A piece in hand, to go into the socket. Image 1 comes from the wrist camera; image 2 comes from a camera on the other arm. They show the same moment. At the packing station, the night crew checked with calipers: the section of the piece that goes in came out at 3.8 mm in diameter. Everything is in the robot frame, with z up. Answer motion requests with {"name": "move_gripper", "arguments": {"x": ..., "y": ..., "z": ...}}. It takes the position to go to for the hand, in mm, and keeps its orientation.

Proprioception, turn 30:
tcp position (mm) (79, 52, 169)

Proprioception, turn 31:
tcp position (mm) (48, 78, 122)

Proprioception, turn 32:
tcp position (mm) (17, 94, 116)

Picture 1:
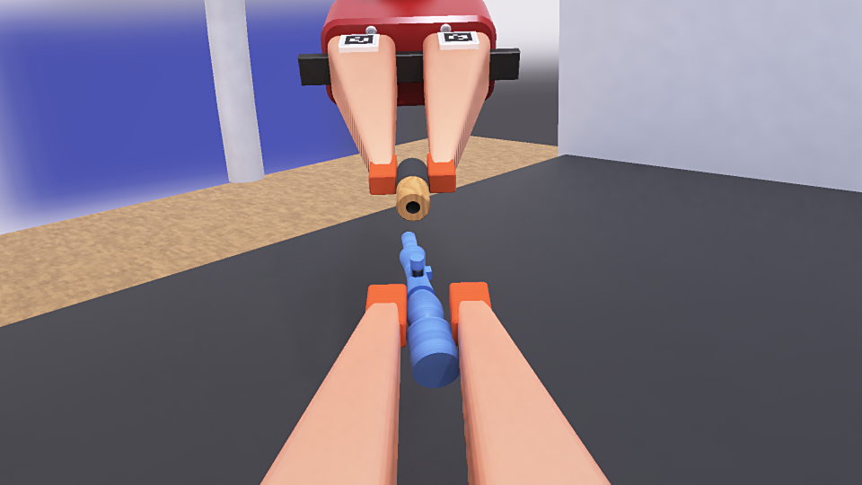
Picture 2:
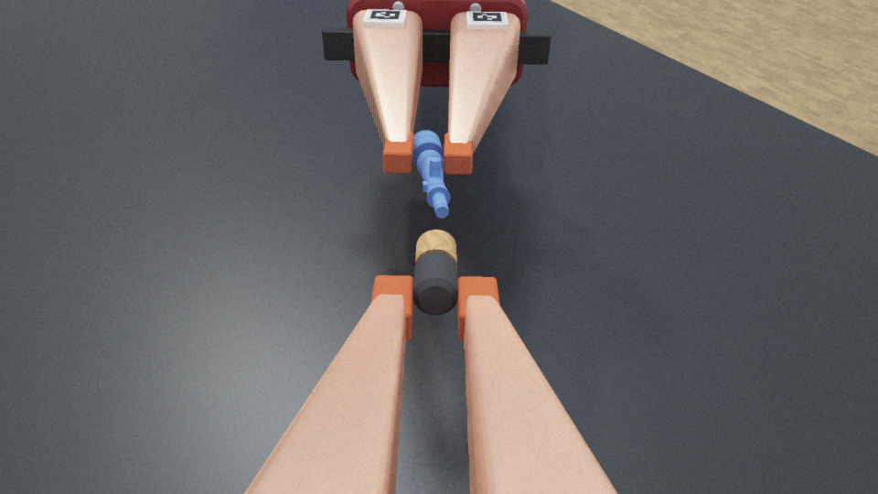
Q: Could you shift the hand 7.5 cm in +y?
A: {"name": "move_gripper", "arguments": {"x": 17, "y": 169, "z": 116}}
